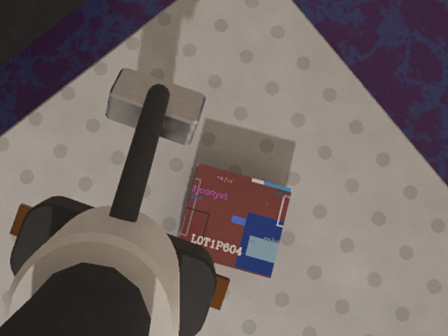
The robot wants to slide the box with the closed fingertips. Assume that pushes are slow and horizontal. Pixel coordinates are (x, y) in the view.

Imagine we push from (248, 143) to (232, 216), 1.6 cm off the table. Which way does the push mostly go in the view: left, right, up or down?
down

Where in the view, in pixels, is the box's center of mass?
(232, 218)

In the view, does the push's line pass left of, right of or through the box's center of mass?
Through it

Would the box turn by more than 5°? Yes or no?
No
